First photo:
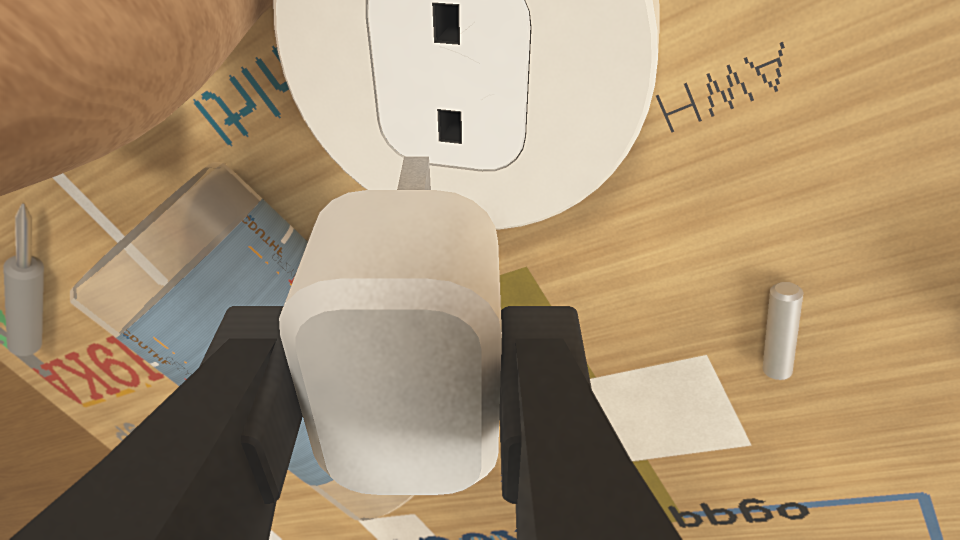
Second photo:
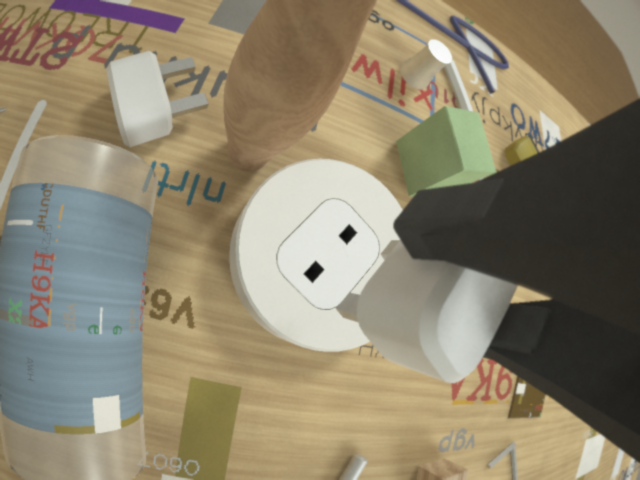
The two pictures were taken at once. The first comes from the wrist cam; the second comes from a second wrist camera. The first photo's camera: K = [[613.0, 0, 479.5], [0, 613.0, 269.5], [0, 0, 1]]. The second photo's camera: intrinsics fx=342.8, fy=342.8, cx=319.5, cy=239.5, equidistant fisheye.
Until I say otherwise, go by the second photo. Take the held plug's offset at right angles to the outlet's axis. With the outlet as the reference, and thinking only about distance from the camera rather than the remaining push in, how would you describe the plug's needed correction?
Further from the camera

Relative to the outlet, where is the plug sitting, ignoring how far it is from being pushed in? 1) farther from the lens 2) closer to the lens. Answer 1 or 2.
2

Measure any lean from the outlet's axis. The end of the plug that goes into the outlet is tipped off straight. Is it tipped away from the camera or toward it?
toward

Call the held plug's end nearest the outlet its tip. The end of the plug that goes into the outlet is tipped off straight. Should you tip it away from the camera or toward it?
away

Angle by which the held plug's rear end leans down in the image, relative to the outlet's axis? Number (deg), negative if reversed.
11.3

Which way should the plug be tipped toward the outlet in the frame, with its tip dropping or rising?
dropping

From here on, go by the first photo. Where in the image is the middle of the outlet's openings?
(448, 78)

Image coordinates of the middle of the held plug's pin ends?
(421, 228)

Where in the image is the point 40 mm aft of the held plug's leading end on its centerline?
(397, 410)

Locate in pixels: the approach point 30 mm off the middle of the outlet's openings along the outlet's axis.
(399, 142)

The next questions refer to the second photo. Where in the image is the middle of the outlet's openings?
(331, 252)

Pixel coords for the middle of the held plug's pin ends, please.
(367, 277)

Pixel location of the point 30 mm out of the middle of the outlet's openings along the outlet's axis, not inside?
(368, 239)

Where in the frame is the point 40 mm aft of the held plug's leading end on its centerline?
(485, 292)

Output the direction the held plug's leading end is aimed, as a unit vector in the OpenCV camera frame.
[-0.52, 0.00, 0.85]

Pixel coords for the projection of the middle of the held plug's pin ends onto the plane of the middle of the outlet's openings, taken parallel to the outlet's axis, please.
(321, 283)

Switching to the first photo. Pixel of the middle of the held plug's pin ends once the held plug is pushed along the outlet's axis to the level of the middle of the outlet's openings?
(473, 134)

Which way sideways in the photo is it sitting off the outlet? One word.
right

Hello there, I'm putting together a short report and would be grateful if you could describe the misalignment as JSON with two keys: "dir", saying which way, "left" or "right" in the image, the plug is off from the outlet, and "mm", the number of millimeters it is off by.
{"dir": "right", "mm": 5}
